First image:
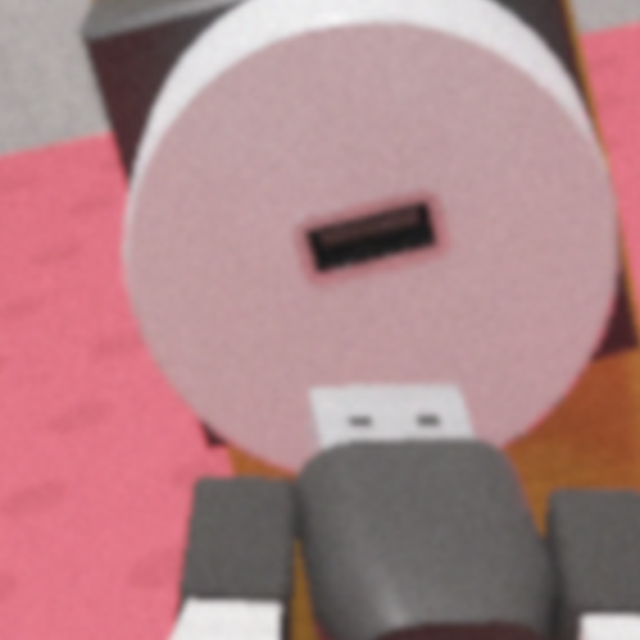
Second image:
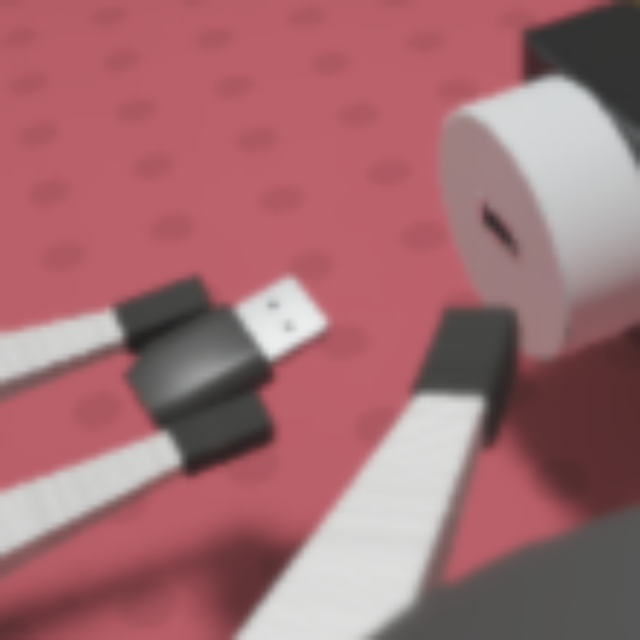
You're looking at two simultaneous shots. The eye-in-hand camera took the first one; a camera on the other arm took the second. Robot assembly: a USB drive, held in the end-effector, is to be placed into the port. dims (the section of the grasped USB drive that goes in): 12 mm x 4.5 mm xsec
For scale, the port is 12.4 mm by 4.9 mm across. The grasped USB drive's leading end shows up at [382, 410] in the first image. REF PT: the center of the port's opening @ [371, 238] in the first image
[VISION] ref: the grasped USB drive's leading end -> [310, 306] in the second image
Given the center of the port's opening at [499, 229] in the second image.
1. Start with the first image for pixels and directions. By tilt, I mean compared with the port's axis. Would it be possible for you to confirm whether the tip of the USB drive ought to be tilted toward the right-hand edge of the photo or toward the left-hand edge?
It ought to be tilted toward the right-hand edge.

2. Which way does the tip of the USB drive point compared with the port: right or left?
Left

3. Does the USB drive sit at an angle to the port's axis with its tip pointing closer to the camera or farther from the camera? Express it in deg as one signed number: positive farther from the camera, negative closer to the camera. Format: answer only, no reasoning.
-6

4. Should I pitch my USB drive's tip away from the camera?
Yes.

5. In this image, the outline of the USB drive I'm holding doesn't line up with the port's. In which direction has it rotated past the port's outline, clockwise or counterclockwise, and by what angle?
Clockwise, 17°.

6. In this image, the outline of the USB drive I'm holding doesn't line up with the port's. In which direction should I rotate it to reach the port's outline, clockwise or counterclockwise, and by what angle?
Counterclockwise, 17°.

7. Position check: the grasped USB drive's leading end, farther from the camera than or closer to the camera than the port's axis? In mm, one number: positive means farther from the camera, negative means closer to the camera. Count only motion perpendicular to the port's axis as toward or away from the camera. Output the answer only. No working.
1.0

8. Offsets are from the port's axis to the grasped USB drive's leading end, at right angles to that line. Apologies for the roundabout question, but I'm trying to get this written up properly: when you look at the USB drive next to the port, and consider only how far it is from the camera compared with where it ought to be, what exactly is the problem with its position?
It's too far from the camera

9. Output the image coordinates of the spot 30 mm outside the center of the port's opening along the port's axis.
[378, 361]

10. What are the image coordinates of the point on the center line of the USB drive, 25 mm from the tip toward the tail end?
[431, 588]

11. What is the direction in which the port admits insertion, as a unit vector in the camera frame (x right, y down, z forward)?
[0.07, -0.36, 0.93]

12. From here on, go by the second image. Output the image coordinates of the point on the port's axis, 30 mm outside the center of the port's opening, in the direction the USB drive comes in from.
[349, 287]

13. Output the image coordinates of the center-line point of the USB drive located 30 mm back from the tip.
[161, 392]

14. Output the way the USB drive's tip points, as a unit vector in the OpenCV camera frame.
[0.78, -0.46, 0.43]

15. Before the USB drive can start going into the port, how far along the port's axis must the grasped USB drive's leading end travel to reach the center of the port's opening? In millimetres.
37.5 mm

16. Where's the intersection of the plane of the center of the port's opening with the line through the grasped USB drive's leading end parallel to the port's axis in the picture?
[499, 233]

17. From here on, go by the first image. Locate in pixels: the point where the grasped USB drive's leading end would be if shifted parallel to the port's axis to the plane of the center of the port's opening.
[373, 247]

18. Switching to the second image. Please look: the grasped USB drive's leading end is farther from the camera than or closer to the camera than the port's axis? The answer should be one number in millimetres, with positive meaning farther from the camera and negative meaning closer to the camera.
0.7

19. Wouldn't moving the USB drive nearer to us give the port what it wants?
Yes
